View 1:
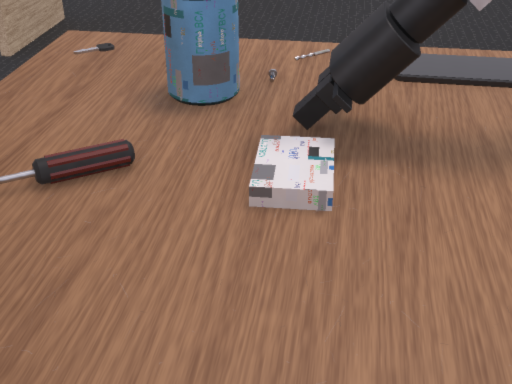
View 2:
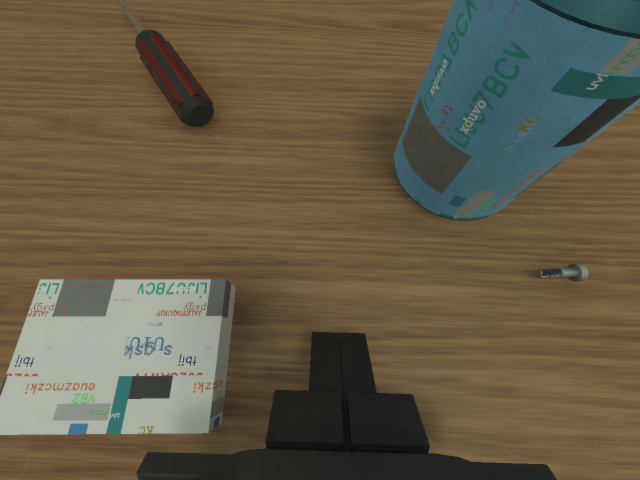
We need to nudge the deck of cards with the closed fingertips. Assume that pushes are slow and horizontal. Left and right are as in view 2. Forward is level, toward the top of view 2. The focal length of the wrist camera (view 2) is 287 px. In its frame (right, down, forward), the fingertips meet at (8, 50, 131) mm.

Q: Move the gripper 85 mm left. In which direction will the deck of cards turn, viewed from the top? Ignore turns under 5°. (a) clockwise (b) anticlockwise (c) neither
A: c

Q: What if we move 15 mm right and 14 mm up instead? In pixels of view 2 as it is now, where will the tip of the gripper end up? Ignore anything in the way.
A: (376, 348)

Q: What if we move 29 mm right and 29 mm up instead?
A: (422, 348)

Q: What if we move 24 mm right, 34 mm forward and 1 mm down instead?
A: (382, 275)

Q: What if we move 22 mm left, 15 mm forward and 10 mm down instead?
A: (291, 316)
